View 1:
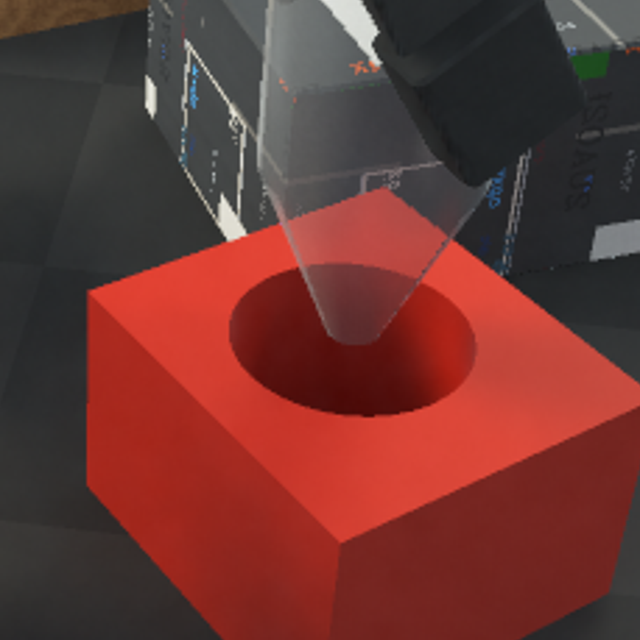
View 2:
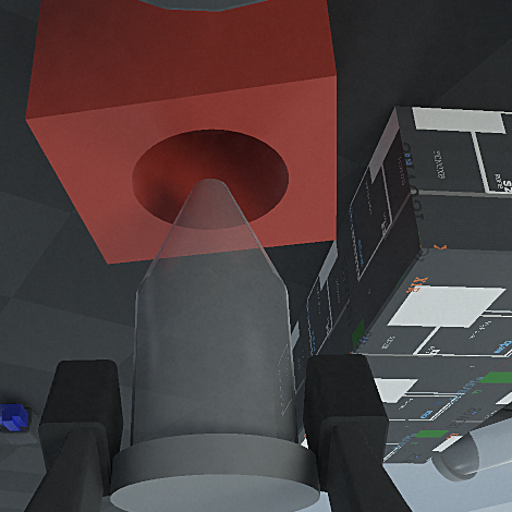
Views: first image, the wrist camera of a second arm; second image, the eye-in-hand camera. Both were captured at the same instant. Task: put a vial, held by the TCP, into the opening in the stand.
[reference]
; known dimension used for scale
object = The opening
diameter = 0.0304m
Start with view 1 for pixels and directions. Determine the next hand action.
It's lined up and straight, so guide it straight in.
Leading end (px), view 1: [353, 328]
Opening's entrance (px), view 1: [352, 335]
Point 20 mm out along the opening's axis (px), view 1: [368, 201]
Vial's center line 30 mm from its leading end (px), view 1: [378, 120]
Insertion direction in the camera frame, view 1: [-0.04, 0.80, 0.60]
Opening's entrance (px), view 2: [210, 184]
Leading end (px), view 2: [210, 189]
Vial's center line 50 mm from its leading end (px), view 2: [214, 440]
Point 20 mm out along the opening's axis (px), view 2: [212, 273]
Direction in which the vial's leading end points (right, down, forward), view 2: [-0.01, -0.90, 0.44]
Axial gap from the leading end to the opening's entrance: 1.2 mm
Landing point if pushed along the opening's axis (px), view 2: [209, 184]
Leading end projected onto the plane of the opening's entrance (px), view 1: [352, 336]
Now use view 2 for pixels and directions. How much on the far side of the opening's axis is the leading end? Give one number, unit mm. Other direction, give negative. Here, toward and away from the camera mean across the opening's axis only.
0.0
